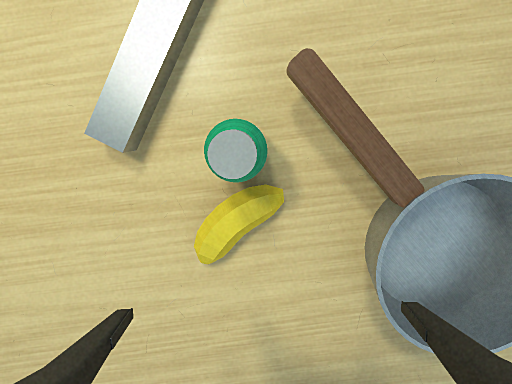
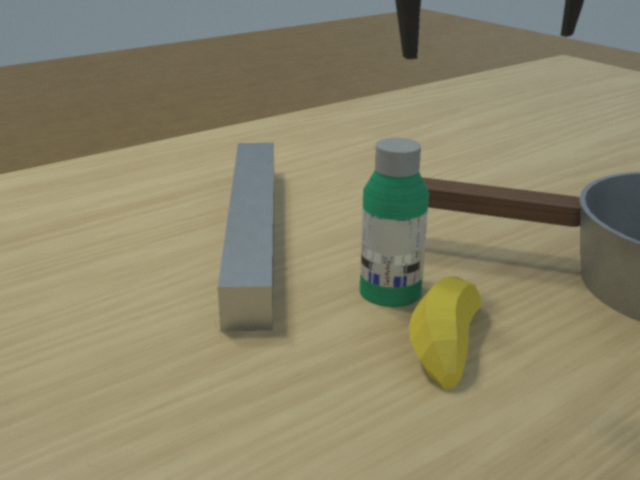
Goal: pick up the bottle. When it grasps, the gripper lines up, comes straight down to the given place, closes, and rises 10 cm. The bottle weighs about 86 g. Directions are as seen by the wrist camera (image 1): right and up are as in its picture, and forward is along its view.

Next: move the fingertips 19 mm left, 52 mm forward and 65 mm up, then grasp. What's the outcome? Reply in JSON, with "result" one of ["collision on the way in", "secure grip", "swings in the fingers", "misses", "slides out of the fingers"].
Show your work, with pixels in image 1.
Open fingertips: (133, 160) and (325, 154)
Their height above the table: 110 mm
Way in: clear.
Between the pads: nothing. They close 6 mm short of it.
Answer: {"result": "misses"}

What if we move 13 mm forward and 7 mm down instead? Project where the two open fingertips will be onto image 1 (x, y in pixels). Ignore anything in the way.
(144, 318) and (387, 312)

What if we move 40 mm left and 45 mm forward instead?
(88, 282) and (288, 277)
